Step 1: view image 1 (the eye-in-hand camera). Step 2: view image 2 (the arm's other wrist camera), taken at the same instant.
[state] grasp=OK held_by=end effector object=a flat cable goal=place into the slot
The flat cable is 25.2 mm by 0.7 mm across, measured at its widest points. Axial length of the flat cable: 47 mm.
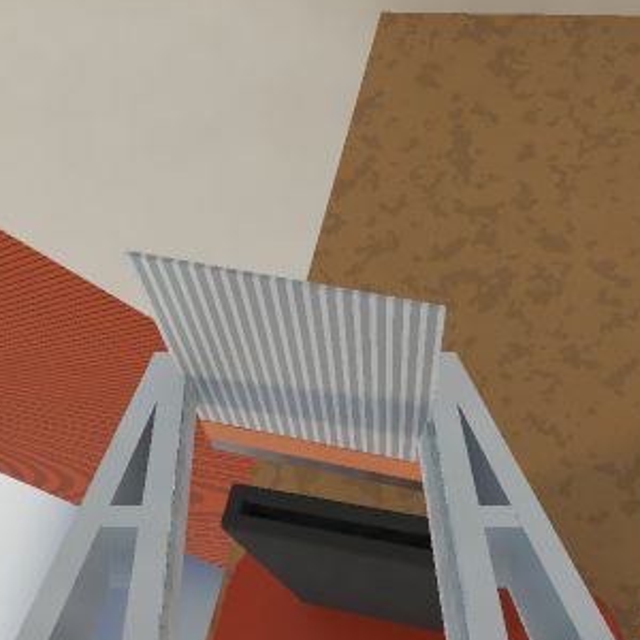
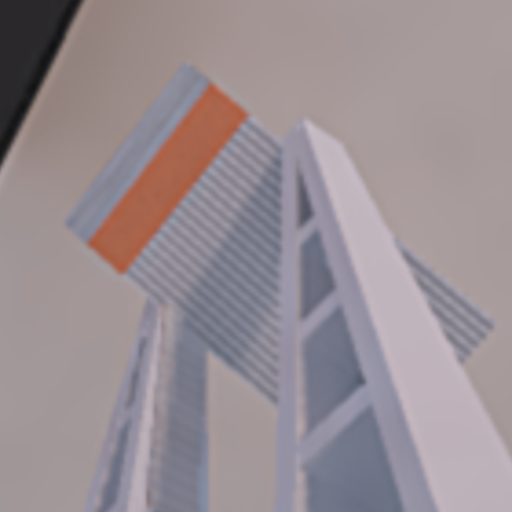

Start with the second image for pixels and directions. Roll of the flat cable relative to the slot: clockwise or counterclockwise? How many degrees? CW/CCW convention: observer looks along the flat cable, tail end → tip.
1 degree counterclockwise
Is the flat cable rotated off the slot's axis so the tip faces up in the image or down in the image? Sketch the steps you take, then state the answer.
Tip at [123, 143]
20 mm back along its center line: [248, 250]
If it were straight, that would be at [265, 225]
The difference has a component of 29.8 px down in the image
At about 8.43 px/mm, that's 29.8 / 8.43 = 3.5 mm
Its tail end leans asin(3.5 / 20) = 10° that way, so its tip points up in the image
So: Up
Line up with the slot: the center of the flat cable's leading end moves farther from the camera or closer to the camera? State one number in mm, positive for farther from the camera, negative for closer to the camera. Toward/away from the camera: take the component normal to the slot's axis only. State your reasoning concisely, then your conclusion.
The second image: tip at [123, 143], slot at [26, 97]
The first image: tip at [317, 467], slot at [336, 524]
Let g be the gap along the axis, d the offset away from the second image's camera, and s the offset downward in the second image
s ≈ -1.0 mm
In the second image it looks 12.6 mm out along the axis: 0.93 g + 0.36 d = 12.6
In the first image it looks 2.2 mm across the axis (right is positive): 0.87 d + 0.5 s = 2.2
Solving: g = 12.3 mm, d = 3.1 mm
So: -3.1
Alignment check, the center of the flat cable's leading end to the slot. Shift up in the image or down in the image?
Down
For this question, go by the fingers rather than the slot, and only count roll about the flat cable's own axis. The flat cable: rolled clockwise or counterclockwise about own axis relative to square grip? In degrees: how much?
14 degrees clockwise
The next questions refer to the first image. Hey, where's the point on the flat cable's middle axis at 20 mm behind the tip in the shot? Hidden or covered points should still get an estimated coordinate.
[305, 406]
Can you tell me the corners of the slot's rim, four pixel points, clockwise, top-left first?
[242, 500], [440, 537], [437, 550], [239, 513]
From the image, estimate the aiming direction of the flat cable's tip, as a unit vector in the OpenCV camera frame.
[0.09, 0.38, 0.92]
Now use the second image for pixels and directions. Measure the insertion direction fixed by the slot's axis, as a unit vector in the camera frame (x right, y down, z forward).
[-0.85, -0.50, 0.15]
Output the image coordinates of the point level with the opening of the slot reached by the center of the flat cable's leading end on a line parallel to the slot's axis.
[39, 94]
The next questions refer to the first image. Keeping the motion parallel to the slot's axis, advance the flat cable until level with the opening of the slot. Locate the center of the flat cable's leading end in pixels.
[339, 499]
